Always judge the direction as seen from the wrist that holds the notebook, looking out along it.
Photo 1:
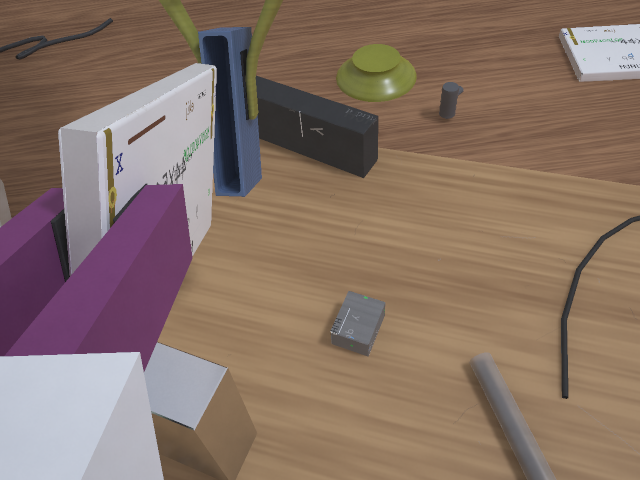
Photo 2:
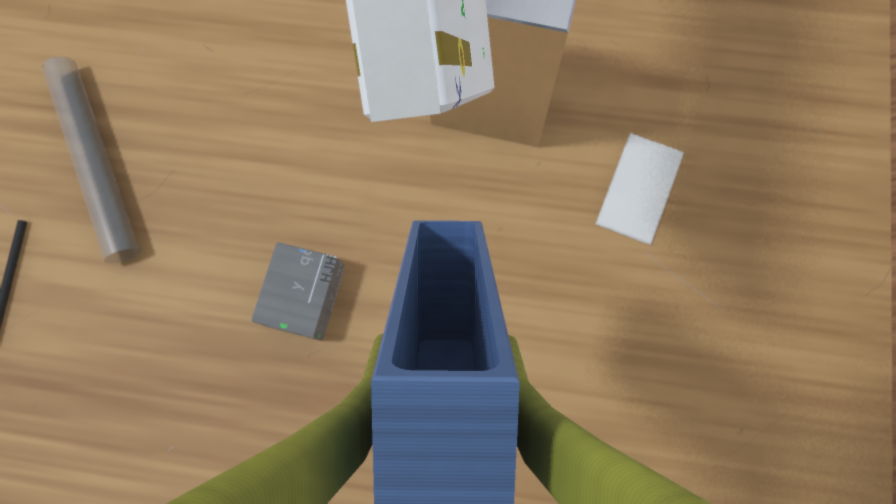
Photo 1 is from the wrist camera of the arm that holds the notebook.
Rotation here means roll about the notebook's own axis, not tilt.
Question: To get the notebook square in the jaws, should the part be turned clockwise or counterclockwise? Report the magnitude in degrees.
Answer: Counterclockwise, 8.0°
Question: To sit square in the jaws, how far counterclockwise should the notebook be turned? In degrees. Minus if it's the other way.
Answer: 8.0
